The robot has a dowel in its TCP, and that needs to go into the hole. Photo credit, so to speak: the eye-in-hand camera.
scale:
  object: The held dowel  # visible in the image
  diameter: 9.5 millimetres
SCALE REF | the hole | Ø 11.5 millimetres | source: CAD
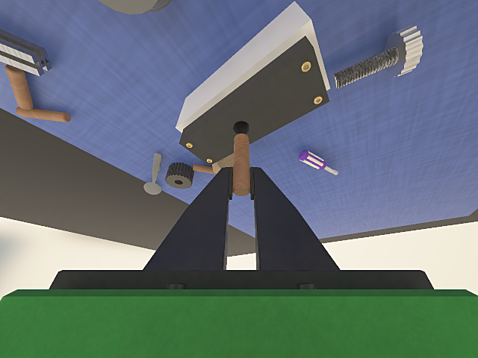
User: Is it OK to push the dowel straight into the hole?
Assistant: Yes. It's lined up and straight, so push it straight in.
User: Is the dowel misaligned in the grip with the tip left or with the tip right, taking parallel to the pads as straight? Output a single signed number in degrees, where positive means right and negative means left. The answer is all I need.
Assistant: 0
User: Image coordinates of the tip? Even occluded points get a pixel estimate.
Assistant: (241, 138)
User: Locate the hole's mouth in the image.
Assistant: (241, 128)
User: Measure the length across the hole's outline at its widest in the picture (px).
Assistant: 17
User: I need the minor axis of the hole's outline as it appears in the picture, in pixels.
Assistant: 14
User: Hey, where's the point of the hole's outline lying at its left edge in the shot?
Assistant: (233, 128)
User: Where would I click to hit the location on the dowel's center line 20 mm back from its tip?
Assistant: (241, 161)
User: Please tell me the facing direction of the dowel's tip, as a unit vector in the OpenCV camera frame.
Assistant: [0.00, -0.83, 0.56]
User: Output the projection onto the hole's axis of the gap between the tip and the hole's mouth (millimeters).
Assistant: 10.8
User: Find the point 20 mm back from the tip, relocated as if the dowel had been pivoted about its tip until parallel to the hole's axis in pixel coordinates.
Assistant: (241, 161)
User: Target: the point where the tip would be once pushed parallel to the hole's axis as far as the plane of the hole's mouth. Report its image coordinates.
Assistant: (241, 127)
